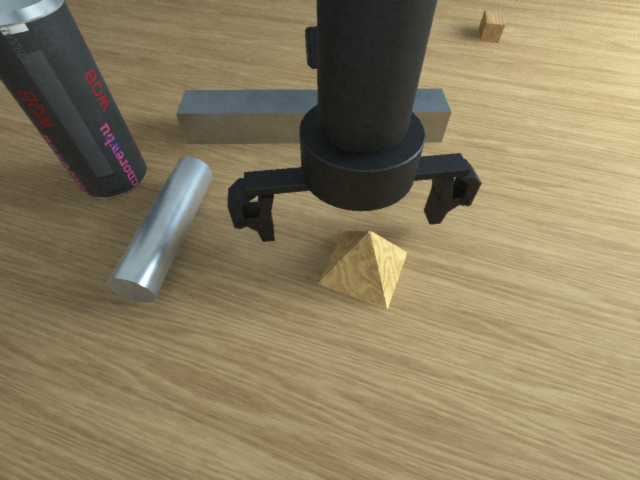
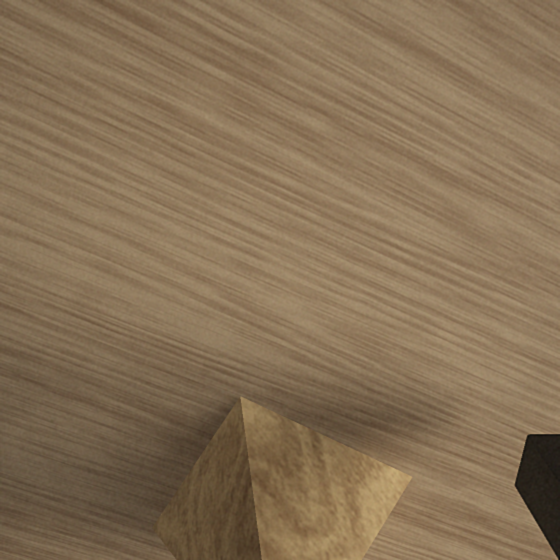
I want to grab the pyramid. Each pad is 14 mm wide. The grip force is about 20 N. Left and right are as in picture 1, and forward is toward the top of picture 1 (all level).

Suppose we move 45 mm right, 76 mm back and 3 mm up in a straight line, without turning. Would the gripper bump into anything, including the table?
No.
